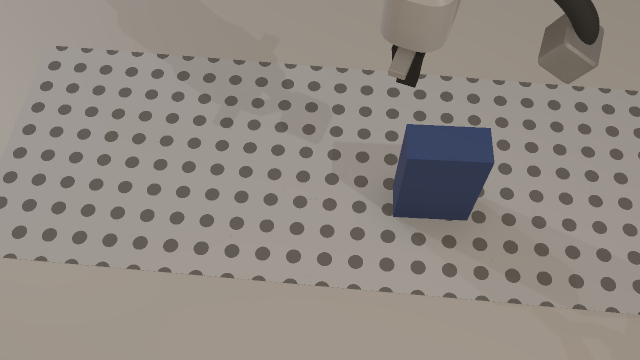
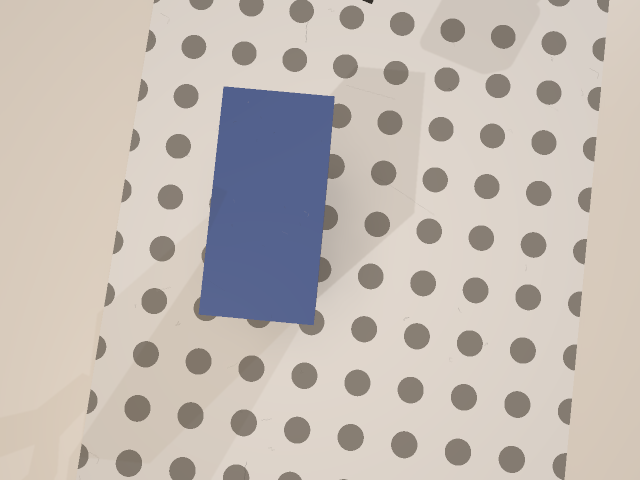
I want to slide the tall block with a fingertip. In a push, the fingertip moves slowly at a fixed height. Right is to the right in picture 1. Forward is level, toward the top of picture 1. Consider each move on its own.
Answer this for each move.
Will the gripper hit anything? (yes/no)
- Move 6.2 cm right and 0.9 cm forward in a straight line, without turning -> no
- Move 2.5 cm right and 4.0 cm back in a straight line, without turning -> no
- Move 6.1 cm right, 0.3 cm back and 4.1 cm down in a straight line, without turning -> no
